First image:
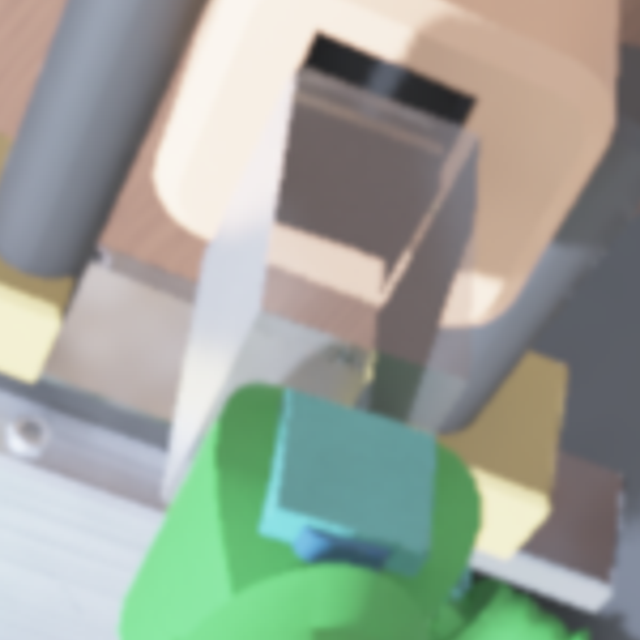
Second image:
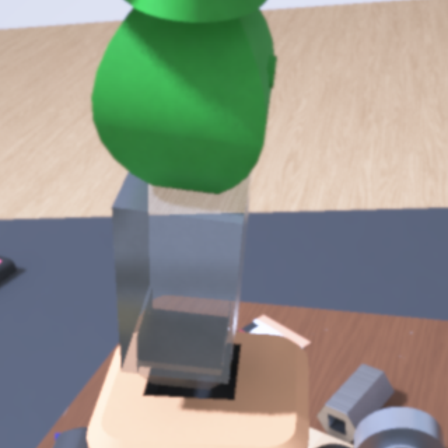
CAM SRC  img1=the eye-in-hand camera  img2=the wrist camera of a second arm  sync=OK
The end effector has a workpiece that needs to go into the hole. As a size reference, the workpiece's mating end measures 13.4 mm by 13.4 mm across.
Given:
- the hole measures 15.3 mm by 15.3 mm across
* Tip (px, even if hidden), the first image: [345, 132]
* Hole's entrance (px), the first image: [366, 129]
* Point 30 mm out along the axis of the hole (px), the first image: [321, 351]
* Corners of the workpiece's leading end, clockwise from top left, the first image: [313, 73], [417, 112], [375, 189], [275, 152]
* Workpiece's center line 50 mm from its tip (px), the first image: [294, 578]
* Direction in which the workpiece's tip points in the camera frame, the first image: [-0.01, -0.75, 0.66]
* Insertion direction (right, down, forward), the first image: [0.03, -0.70, 0.71]
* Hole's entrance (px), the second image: [194, 368]
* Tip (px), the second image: [184, 367]
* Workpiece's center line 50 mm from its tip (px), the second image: [193, 76]
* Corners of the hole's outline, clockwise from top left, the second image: [158, 339], [241, 343], [234, 400], [142, 396]
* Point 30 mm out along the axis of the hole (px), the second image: [187, 213]
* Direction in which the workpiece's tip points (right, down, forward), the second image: [-0.14, 0.75, 0.64]
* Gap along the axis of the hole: 0.7 mm
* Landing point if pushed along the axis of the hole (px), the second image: [185, 370]
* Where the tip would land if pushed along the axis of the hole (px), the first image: [346, 128]
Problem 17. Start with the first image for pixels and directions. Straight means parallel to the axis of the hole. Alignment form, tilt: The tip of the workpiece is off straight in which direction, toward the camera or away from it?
The tip is off straight by 4° toward the camera.
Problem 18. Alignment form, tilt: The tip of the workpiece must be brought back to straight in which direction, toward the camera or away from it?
The tip must be brought back 4° away from the camera.
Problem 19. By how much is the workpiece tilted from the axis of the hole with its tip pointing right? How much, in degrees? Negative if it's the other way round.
-4
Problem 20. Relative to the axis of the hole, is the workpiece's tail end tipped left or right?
Right
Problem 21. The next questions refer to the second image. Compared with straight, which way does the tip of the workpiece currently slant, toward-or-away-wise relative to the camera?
Away from the camera
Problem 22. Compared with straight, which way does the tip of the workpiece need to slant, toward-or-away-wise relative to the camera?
Toward the camera
